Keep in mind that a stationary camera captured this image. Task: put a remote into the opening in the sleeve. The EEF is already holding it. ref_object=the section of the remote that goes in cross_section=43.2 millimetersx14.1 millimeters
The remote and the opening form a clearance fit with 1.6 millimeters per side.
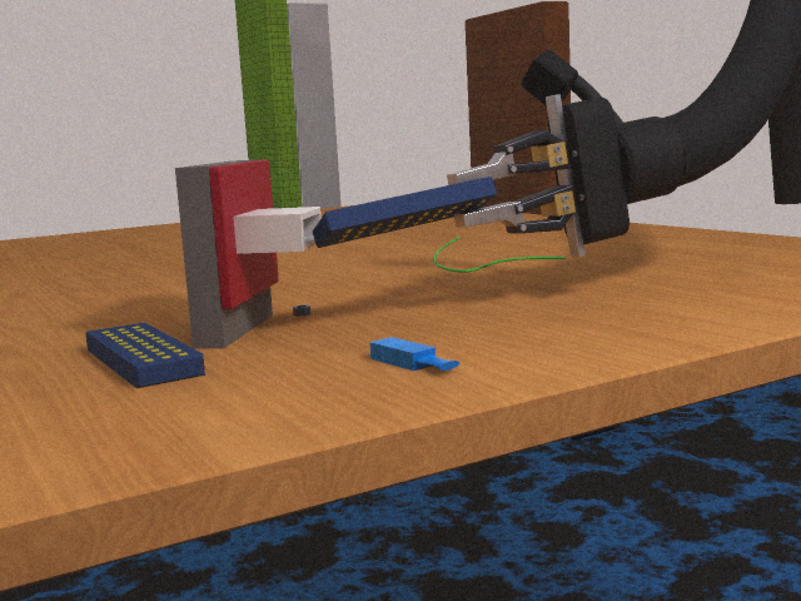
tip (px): (320, 230)
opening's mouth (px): (312, 228)
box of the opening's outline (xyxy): [303, 213, 321, 244]
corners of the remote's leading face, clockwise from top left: (323, 214), (328, 229), (316, 246), (312, 231)
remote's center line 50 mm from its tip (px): (384, 216)
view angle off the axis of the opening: 75°
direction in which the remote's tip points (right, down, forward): [-0.91, 0.23, -0.35]
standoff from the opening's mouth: 10.9 mm
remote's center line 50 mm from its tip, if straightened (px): (389, 228)
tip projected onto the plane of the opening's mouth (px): (305, 231)

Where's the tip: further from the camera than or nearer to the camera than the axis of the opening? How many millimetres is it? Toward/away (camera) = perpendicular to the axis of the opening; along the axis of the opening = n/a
Can't tell exactly from this view: somewhere between 31.0 mm nearer and 16.0 mm nearer. A closer look or another angle would help.

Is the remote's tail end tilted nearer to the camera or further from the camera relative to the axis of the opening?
further

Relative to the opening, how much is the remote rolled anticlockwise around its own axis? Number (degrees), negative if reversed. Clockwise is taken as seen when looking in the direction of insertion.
-20

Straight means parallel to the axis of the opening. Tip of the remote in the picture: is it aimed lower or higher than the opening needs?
lower

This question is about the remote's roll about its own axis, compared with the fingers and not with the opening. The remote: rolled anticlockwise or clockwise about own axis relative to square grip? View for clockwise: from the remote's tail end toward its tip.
clockwise

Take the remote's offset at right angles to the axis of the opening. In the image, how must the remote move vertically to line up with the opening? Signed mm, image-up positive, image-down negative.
+2.1 mm

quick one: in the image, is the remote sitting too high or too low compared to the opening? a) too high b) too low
b

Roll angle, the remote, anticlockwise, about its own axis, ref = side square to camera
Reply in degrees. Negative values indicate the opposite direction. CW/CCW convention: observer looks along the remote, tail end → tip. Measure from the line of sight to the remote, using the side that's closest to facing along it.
-14
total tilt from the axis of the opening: 32°
